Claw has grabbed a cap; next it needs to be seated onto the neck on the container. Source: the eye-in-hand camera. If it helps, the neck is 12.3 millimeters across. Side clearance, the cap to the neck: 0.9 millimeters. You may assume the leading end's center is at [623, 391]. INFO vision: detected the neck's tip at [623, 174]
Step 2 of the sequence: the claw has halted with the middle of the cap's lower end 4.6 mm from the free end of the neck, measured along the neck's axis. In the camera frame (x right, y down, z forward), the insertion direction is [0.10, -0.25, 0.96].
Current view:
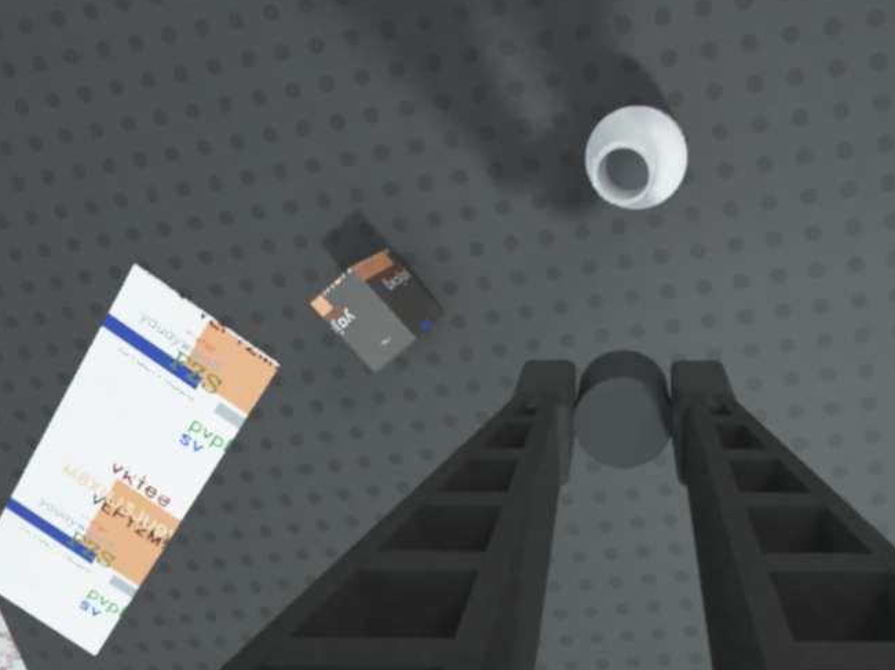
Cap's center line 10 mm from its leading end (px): [623, 413]
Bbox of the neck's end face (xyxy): [591, 141, 655, 205]
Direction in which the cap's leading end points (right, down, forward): [0.01, -0.25, 0.97]
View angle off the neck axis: 8 deg
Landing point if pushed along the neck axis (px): [625, 382]
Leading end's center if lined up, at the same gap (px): [620, 176]
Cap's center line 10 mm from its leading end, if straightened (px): [618, 413]
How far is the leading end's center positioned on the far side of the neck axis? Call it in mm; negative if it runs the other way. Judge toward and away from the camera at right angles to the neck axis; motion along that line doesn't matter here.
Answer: 41
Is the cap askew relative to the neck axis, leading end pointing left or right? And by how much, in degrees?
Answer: 5 deg left
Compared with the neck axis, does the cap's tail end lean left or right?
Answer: Right
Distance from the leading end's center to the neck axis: 43 mm
